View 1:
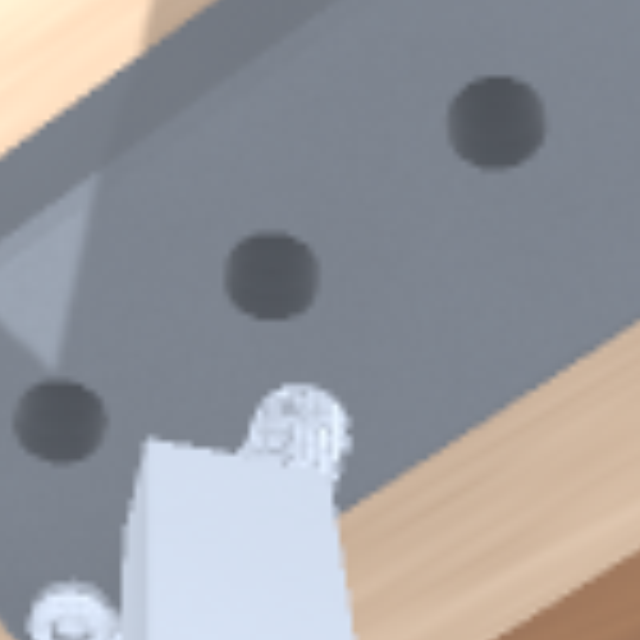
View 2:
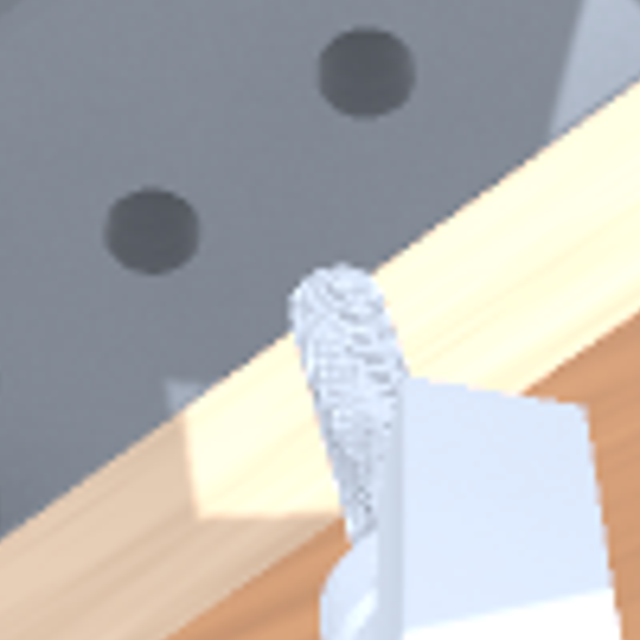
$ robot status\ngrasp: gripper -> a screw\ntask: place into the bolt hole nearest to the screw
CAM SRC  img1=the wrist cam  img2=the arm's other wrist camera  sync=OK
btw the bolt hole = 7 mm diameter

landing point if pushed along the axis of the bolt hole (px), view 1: (309, 245)
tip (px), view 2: (335, 305)
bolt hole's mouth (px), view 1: (271, 277)

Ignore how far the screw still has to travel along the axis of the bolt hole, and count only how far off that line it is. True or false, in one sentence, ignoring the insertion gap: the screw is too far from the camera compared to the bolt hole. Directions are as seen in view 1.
False, it is not too far from the camera.
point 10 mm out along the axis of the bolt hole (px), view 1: (267, 344)

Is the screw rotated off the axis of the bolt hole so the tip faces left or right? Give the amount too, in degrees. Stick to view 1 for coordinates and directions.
9° right

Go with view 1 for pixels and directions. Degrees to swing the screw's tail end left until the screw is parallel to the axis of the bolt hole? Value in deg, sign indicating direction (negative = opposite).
-9
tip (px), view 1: (303, 427)
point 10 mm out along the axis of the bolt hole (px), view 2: (370, 144)
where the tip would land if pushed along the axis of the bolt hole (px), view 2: (328, 106)
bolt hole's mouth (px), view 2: (366, 73)
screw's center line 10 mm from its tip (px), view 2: (365, 403)

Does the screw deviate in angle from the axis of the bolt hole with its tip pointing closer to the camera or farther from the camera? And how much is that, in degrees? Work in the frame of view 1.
Hard to tell from this view: probably between 9° closer and 20° farther. A closer look or another angle would help.
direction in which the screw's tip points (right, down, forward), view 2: [-0.21, -0.45, 0.87]
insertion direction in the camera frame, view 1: [0.06, -0.37, 0.93]

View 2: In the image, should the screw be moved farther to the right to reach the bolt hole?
Yes

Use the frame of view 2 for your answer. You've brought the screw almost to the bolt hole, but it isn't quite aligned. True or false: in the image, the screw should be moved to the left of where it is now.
False
